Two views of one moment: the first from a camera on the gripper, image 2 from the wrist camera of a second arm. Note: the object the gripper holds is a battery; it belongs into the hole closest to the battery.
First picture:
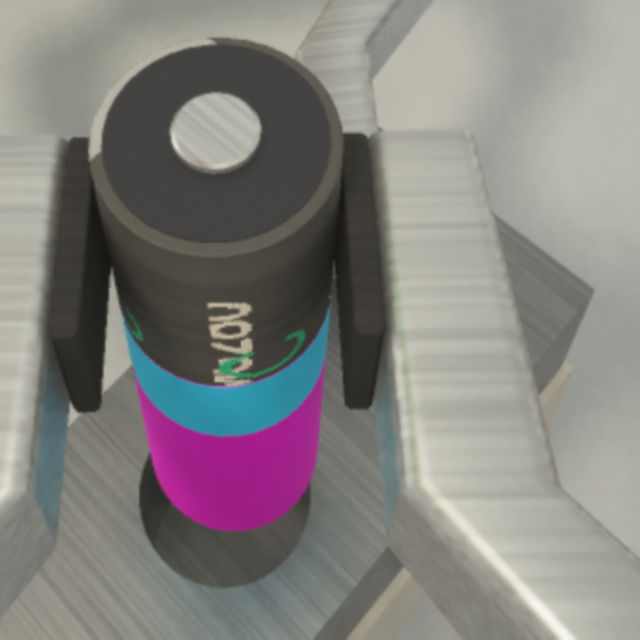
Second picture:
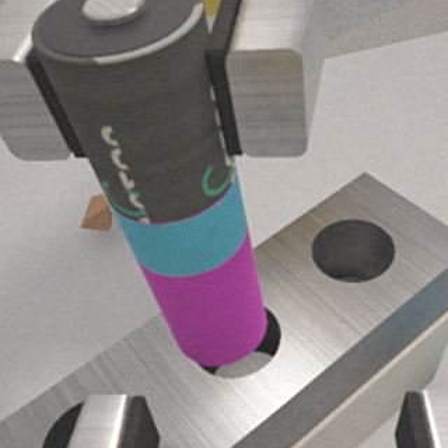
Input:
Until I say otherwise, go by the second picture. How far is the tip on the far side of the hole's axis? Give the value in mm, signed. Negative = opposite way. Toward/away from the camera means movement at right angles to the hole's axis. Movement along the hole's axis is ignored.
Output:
-2

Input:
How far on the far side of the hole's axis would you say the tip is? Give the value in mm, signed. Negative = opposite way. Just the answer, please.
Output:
-2

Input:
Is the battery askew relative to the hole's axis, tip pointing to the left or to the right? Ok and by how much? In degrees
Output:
0°
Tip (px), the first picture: [234, 441]
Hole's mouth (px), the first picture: [224, 491]
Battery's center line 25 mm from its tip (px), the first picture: [229, 360]
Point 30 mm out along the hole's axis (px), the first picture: [215, 403]
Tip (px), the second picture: [220, 325]
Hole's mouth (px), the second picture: [235, 337]
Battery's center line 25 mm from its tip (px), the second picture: [196, 254]
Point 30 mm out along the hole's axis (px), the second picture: [212, 258]
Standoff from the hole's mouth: 10 mm
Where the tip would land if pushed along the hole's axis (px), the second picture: [227, 347]
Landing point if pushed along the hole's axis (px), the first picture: [236, 467]
